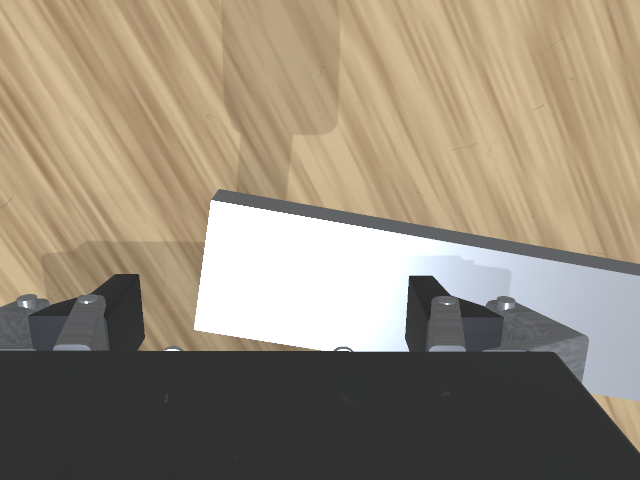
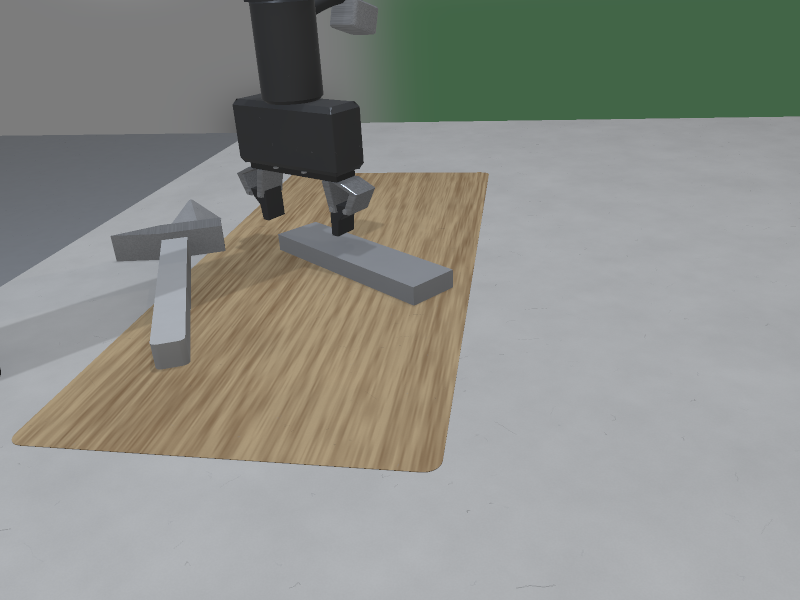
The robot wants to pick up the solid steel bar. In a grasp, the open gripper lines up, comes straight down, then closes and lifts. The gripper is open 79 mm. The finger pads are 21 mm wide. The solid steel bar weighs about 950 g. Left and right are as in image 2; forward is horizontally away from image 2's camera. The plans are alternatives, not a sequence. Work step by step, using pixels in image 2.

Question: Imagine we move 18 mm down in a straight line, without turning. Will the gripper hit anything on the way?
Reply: Path of the gripper's tip: [307, 224] to [309, 242]
Height above the table: 26 mm to 8 mm
After 12 mm, a finger hits the solid steel bar at [333, 247].
Answer: Yes.

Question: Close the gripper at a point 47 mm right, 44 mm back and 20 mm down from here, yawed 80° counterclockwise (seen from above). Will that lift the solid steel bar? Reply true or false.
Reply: Open fingertips: [321, 275] and [391, 248]
Their height above the table: 6 mm
Way in: clear.
The fingers overlap it by 10 mm from their tips.
Width at the pads: 43 mm
Once gripped, the pads press on it head-on.
Weight: about 950 g
Center of mass: [359, 258], 1 mm horizontally from the middle of where it's gripped
The pads can hold that.
Answer: true

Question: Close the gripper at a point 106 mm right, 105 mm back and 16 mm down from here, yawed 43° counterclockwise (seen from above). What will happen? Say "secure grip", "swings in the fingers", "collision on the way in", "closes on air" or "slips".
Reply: Open fingertips: [377, 287] and [477, 278]
Their height above the table: 10 mm
Way in: clear.
The fingers overlap it by 6 mm from their tips.
They meet a corner or a slope.
That's too steep for friction to hold.
Answer: slips

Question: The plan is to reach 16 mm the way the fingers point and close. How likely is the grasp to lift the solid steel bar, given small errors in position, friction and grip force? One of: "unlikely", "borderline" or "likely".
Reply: Open fingertips: [279, 233] and [341, 248]
Their height above the table: 10 mm
Way in: a finger hits the solid steel bar at [333, 247].
Answer: unlikely

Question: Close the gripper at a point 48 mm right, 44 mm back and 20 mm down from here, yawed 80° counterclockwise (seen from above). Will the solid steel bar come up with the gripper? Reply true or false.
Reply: Open fingertips: [323, 274] and [393, 247]
Their height above the table: 6 mm
Way in: clear.
The fingers overlap it by 9 mm from their tips.
Width at the pads: 43 mm
Once gripped, the pads press on it head-on.
Weight: about 950 g
Center of mass: [359, 258], 0 mm horizontally from the middle of where it's gripped
The pads can hold that.
Answer: true
